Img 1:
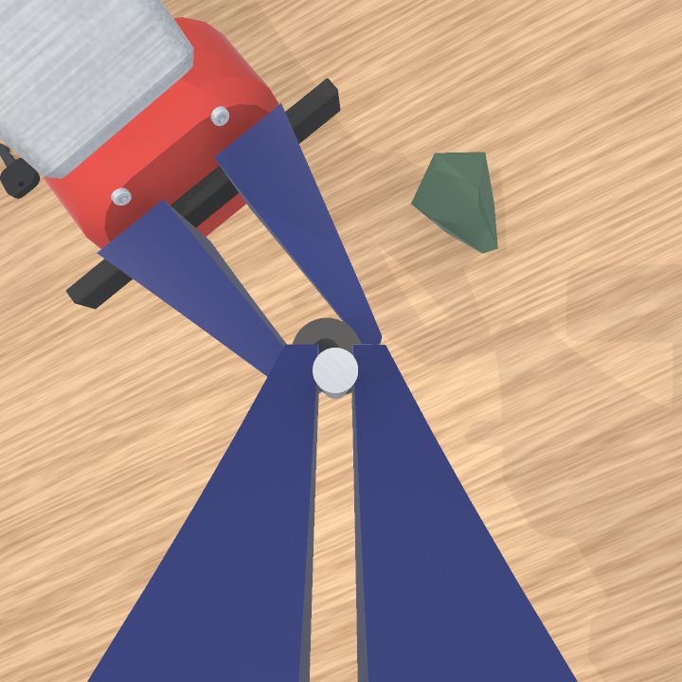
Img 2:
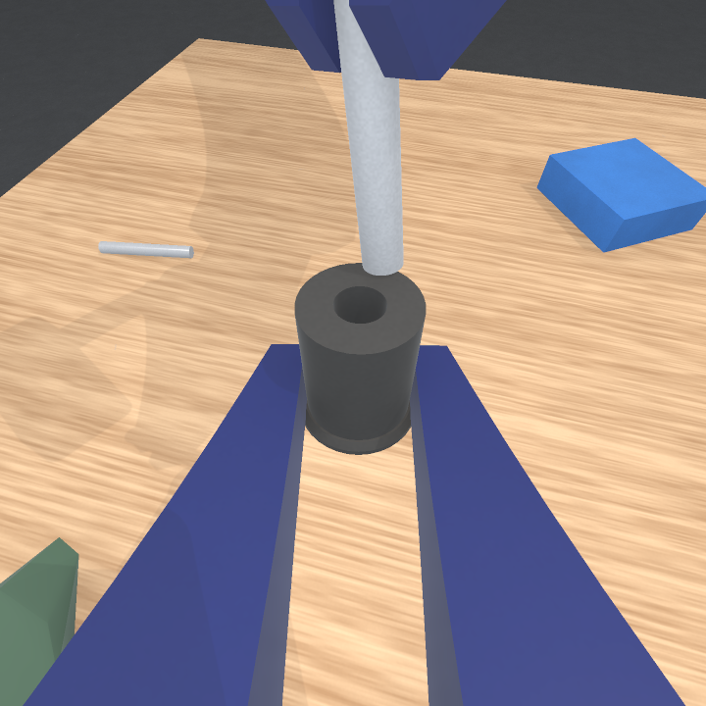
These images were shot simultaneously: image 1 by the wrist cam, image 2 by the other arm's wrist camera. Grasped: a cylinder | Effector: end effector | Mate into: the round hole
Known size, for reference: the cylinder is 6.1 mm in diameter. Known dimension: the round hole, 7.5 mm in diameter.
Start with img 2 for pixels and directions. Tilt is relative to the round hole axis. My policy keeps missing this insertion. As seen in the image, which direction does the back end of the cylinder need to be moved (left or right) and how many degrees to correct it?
Right, 7 degrees
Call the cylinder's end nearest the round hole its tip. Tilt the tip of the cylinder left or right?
Left
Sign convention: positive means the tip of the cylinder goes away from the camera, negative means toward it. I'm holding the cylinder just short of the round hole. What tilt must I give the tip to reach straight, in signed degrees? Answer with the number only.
4
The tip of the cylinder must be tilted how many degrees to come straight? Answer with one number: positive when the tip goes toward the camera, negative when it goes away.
-4°
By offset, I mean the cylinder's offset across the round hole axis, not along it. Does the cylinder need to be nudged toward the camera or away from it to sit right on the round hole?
Toward it
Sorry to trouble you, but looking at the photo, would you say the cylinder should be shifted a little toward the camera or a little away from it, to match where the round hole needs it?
toward
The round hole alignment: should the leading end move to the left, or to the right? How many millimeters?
3.0 mm left
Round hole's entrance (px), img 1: (325, 352)
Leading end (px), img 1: (335, 386)
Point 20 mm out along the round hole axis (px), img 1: (311, 342)
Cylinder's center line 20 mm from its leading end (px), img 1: (335, 382)
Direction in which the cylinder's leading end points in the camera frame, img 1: [-0.01, 0.13, 0.99]
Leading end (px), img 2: (382, 263)
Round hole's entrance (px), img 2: (360, 304)
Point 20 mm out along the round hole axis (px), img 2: (363, 158)
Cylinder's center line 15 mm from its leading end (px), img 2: (376, 160)
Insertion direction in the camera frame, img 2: [0.00, 0.63, 0.78]
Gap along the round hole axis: 0.6 mm
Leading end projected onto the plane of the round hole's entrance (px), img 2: (382, 266)
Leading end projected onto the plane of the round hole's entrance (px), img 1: (335, 386)
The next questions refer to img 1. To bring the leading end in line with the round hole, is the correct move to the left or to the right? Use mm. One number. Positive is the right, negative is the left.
-2.5
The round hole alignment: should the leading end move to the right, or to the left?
Left
